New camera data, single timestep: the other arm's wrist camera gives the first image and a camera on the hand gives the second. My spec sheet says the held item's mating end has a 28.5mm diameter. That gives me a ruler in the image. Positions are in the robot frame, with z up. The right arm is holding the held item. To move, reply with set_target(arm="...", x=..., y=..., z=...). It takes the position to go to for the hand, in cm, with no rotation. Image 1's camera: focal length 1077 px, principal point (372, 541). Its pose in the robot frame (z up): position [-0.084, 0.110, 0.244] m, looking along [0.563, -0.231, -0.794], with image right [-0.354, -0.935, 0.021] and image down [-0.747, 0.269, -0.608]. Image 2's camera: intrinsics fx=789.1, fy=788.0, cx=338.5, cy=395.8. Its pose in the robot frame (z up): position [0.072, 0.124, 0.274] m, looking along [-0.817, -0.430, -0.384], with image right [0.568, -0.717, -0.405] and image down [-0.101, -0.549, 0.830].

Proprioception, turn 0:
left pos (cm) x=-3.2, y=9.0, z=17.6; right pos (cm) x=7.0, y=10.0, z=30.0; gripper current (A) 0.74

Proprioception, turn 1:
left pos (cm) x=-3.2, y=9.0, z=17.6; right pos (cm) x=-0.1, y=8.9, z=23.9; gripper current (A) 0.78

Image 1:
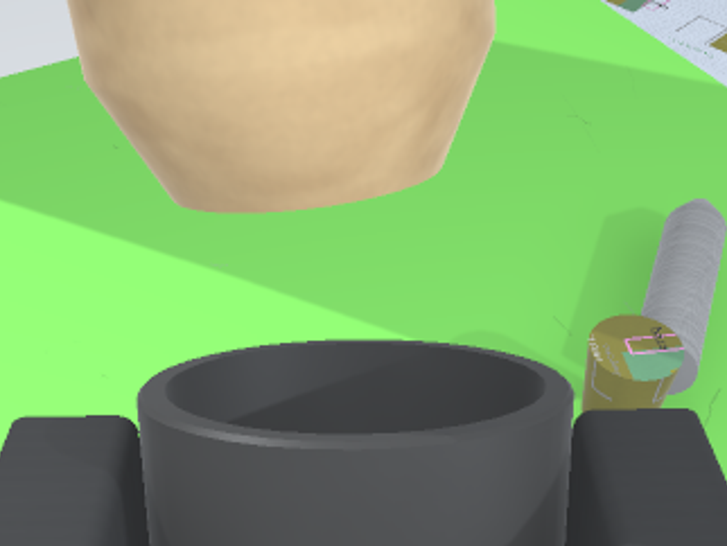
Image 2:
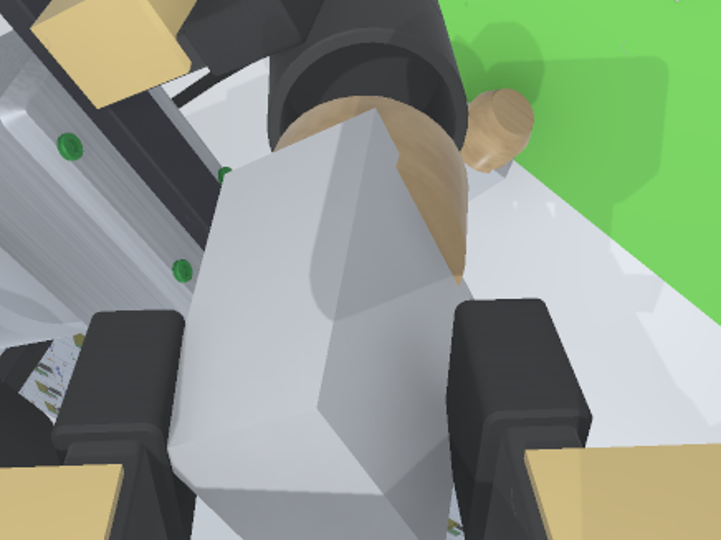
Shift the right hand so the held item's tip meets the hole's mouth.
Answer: set_target(arm="right", x=-1.1, y=8.9, z=22.7)
